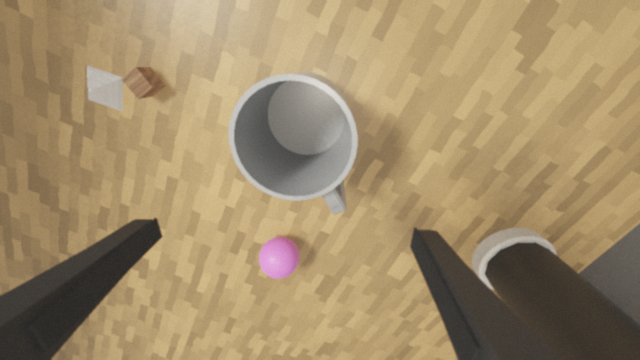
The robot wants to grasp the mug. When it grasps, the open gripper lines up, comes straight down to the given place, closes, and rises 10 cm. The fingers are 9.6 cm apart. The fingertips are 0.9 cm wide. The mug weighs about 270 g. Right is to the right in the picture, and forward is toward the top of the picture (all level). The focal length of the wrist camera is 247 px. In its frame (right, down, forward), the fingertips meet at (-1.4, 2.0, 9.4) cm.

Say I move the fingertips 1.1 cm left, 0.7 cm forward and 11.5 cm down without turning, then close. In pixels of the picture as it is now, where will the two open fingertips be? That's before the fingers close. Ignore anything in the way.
(235, 136) and (355, 139)

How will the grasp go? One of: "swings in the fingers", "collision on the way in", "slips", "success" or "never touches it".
success
